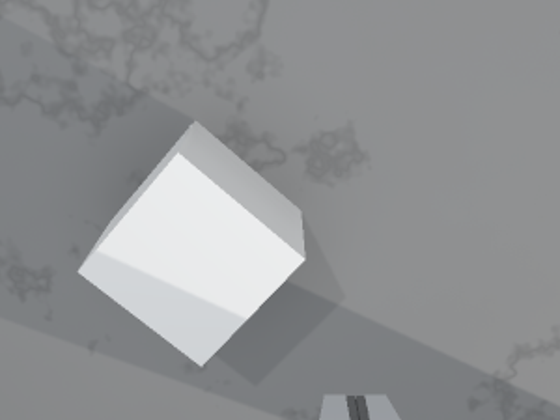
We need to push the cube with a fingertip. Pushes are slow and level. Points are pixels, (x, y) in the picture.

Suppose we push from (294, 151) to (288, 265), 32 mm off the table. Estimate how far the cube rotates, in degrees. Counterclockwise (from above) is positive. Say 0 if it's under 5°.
-30

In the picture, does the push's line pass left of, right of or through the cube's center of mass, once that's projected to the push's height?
Right of it

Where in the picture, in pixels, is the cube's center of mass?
(198, 238)

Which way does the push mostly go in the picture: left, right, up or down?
down
